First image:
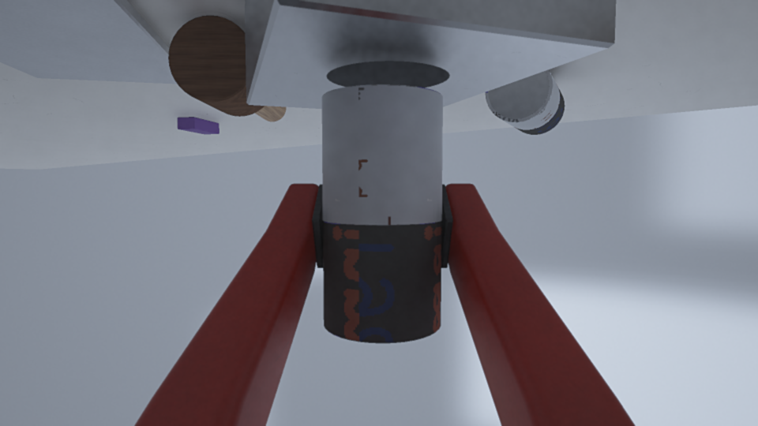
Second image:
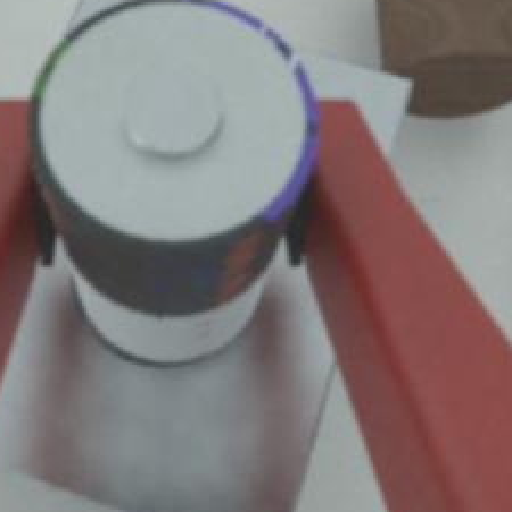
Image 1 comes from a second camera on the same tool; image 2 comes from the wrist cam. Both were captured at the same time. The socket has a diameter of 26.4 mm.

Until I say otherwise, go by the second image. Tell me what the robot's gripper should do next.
Move the held cell 1 mm left. Then guide it straight in.
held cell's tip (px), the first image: (382, 96)
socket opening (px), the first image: (388, 77)
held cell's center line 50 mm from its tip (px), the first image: (382, 323)
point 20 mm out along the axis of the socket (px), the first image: (387, 170)
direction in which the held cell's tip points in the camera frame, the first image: [0.00, -1.00, -0.06]
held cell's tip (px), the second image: (169, 269)
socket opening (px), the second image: (161, 276)
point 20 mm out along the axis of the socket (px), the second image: (160, 232)
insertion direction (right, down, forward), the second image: [0.00, 0.39, 0.92]
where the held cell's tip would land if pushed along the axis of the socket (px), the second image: (169, 276)
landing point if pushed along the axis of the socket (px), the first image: (382, 77)
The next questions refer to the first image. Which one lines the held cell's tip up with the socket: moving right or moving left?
right
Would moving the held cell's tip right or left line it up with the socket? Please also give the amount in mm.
right, 1 mm
